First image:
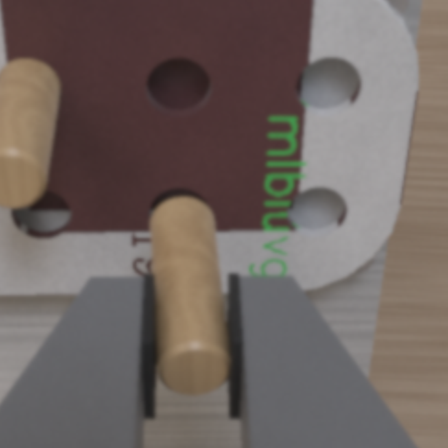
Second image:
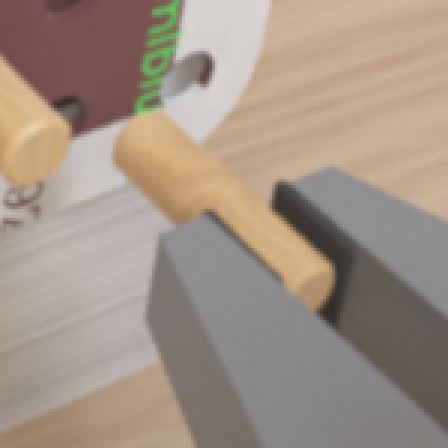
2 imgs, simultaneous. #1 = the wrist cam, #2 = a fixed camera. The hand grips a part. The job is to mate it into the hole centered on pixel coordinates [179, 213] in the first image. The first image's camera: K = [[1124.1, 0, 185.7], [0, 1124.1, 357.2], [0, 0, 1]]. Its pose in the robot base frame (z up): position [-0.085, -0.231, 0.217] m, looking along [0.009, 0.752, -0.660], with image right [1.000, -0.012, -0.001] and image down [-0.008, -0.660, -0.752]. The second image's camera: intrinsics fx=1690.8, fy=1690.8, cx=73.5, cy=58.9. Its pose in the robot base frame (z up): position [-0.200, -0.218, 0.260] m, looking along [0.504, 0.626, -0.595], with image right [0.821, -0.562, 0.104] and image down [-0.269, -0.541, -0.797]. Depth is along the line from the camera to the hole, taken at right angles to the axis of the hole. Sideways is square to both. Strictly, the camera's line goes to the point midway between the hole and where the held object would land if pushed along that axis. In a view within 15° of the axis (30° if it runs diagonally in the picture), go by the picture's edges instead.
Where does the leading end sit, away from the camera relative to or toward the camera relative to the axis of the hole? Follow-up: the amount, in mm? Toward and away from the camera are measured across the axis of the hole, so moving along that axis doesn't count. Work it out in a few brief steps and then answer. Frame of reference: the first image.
The first image: leading end at (181, 221), hole at (179, 213)
The second image: leading end at (137, 137), hole at (58, 124)
Let g be the gap along the axis, d the offset away from the first image's camera, and s the offset to the right in the first image
s ≈ 0.4 mm
In the first image it looks 1.1 mm out along the axis: 0.56 g + 0.83 d = 1.1
In the second image it looks 8.5 mm out along the axis: 0.79 g + 0.49 d + 0.37 s = 8.5
Solving: g = 16.8 mm, d = -10.0 mm
Answer: 10.0 mm toward
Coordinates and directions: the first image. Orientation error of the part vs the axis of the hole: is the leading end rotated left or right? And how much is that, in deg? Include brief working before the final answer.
Leading end at (181, 221)
30 mm back along its center line: (193, 357)
If it were straight, that would be at (184, 351)
The difference has a component of 9.5 px right
At about 7.61 px/mm, that's 9.5 / 7.61 = 1.2 mm
Its rear end leans asin(1.2 / 30) = 2° that way, so its leading end points left
Answer: 2 deg left
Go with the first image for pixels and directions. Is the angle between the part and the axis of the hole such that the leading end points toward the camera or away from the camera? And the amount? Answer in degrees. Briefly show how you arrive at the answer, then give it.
If it were straight, the part would be seen about 34° from end-on
It's seen about 36° from end-on
Its rear end leans 36 - 34 = 2° away from the camera, so its leading end points toward the camera
Answer: 2 deg toward
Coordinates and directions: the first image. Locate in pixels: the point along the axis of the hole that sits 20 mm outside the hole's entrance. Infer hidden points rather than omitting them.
(180, 286)
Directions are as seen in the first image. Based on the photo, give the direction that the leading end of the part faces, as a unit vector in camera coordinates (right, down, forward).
[-0.05, -0.69, 0.73]
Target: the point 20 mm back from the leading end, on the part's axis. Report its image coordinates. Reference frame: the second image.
(236, 231)
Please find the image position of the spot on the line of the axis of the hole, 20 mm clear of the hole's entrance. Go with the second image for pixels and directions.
(141, 209)
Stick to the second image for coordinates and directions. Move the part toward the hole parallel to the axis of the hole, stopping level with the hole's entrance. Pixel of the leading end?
(67, 68)
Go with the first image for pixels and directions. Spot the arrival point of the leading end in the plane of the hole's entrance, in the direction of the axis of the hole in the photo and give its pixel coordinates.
(181, 163)
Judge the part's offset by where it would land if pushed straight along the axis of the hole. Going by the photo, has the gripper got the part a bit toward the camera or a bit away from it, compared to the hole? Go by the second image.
A bit toward the camera, 7.4 mm.
